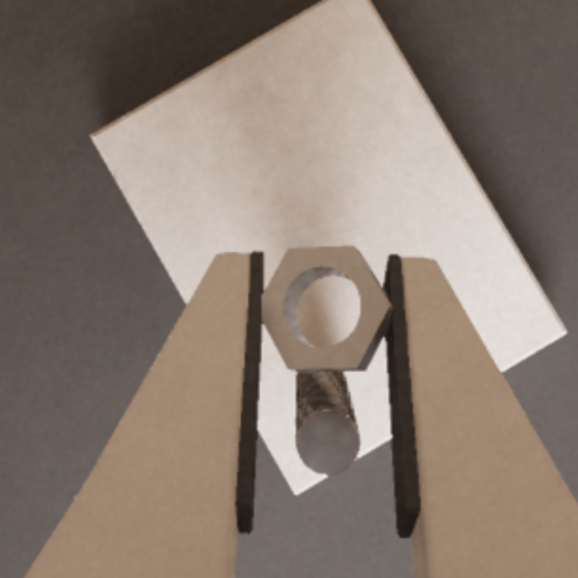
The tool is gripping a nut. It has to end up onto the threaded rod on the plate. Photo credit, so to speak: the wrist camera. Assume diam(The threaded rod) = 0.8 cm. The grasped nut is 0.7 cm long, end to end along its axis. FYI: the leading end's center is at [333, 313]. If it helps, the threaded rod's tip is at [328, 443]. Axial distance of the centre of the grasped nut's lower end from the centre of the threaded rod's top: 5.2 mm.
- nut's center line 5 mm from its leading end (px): [324, 308]
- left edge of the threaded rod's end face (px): [296, 443]
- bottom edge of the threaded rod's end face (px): [328, 475]
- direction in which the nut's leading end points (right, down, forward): [0.23, 0.33, 0.92]
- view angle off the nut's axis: 12 degrees
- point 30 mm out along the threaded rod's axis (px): [341, 563]
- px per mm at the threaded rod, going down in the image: 8.5
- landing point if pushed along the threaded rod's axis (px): [331, 305]
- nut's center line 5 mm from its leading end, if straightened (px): [335, 321]

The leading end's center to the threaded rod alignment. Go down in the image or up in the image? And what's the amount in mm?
16.3 mm down

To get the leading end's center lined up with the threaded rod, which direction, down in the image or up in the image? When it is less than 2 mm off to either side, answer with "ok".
down

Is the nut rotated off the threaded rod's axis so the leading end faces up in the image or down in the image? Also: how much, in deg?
16 degrees down
